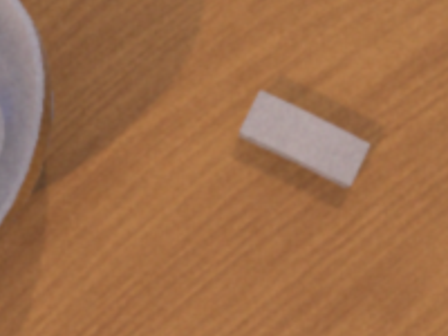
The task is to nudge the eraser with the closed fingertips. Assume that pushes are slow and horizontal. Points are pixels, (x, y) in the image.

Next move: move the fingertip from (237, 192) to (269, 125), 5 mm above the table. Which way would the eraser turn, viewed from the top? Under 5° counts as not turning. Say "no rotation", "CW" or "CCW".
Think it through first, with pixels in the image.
In the image, it goes mostly up.
The center of mass is at (304, 139).
The push's line passes left of the center of mass.
Pushing up, left of the center of mass, turns it clockwise.
Answer: CW
